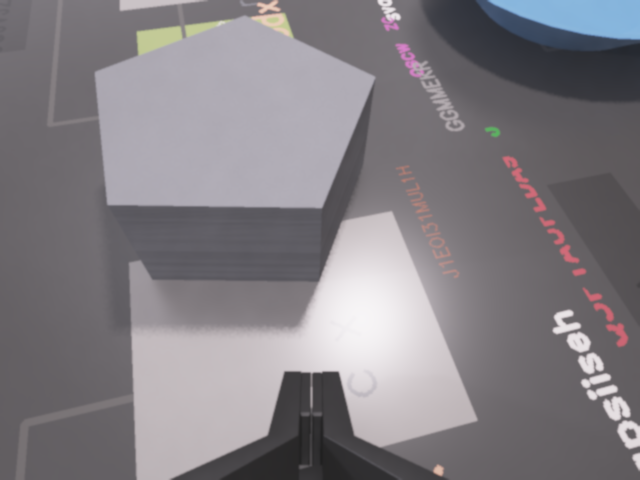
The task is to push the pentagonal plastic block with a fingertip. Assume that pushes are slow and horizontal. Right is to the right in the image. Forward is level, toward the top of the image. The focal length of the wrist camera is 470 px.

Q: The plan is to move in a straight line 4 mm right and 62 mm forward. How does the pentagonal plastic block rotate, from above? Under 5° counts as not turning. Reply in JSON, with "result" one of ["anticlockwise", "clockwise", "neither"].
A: {"result": "anticlockwise"}

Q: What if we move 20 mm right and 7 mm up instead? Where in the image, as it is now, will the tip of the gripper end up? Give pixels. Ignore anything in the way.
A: (392, 388)

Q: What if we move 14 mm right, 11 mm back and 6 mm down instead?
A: (364, 443)

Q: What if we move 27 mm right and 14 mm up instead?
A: (426, 380)

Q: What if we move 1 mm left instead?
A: (308, 395)

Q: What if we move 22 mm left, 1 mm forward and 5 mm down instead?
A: (229, 394)
